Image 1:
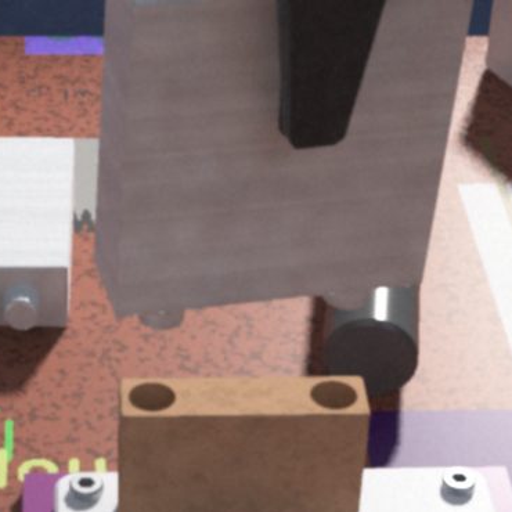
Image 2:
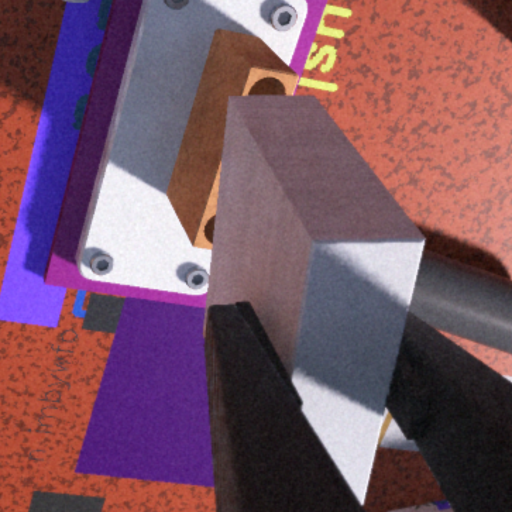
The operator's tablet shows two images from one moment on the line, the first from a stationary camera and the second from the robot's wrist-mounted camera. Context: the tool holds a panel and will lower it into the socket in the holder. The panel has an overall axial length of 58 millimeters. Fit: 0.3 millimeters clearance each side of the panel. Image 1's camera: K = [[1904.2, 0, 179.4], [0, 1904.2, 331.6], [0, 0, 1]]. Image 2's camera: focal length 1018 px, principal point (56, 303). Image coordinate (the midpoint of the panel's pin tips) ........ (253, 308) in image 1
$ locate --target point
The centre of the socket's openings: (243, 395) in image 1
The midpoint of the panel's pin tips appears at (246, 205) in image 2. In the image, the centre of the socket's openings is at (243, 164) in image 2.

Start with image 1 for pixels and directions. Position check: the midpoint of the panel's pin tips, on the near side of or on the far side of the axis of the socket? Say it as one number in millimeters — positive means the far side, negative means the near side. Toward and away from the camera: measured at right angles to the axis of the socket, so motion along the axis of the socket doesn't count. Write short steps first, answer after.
Image 1: leading end at (253, 308), socket at (243, 395)
Image 2: leading end at (246, 205), socket at (243, 164)
Let g be the gap along the axis, d the offset away from image 1's camera, and s the offset to the right in image 1
s ≈ 0.9 mm
In image 1 it looks 13.5 mm out along the axis: 0.79 g + 0.61 d = 13.5
In image 2 it looks -3.8 mm across the axis (right is positive): 0.56 d - 0.83 s = -3.8
Solving: g = 21.3 mm, d = -5.5 mm
Answer: -5.5
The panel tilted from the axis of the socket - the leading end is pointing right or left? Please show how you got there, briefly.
Leading end at (253, 308)
30 mm back along its center line: (272, 142)
If it were straight, that would be at (263, 137)
The difference has a component of 9.0 px right
At about 6.94 px/mm, that's 9.0 / 6.94 = 1.3 mm
Its rear end leans asin(1.3 / 30) = 2° that way, so its leading end points left
Answer: Left
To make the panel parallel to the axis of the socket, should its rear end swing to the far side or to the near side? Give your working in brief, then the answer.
Leading end at (253, 308)
30 mm back along its center line: (272, 142)
If it were straight, that would be at (263, 137)
The difference has a component of 4.3 px to the near side
At about 3.46 px/mm, that's 4.3 / 3.46 = 1.2 mm
Its rear end leans asin(1.2 / 30) = 2° that way, so its leading end points to the far side
Answer: Far side
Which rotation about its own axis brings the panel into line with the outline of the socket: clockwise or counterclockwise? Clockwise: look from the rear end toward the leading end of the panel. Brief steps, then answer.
Across its leading end, its midline runs from (138, 320) to (365, 295)
Matched to the socket, that would run from (134, 305) to (371, 310)
So it's rolled about 12° counterclockwise
Answer: Clockwise
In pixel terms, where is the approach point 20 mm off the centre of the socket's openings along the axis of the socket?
(248, 294)
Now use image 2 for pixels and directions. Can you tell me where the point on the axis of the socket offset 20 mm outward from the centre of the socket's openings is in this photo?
(272, 205)
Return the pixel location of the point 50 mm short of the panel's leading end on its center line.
(321, 359)
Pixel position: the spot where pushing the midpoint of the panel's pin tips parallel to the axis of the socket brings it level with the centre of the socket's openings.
(217, 161)
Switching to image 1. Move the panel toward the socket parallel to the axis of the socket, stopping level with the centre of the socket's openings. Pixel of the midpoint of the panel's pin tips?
(247, 417)
